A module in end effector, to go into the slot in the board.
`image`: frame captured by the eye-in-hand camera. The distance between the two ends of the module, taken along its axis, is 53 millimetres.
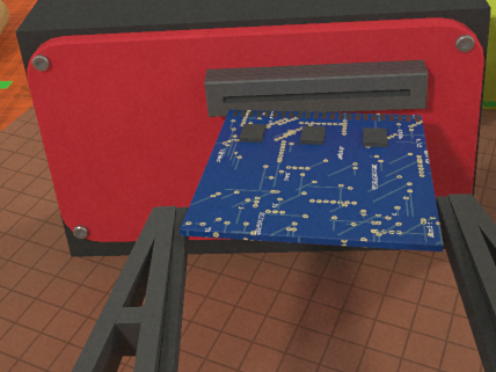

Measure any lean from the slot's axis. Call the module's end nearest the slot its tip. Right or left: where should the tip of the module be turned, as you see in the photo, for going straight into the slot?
left
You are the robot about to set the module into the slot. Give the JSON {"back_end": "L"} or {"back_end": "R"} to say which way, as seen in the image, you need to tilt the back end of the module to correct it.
{"back_end": "R"}
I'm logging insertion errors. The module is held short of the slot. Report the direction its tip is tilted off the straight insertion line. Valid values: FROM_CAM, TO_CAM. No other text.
FROM_CAM
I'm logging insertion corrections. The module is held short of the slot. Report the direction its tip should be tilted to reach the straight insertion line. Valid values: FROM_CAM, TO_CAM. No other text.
TO_CAM
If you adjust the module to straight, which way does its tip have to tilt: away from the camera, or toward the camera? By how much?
Toward the camera, 9 degrees
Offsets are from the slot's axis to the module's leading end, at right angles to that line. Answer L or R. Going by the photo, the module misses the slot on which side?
R
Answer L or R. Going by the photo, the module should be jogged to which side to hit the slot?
L
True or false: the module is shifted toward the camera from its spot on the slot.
False
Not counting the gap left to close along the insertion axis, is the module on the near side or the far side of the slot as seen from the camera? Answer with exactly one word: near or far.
far
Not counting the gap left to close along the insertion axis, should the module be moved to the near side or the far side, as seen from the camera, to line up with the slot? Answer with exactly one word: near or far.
near
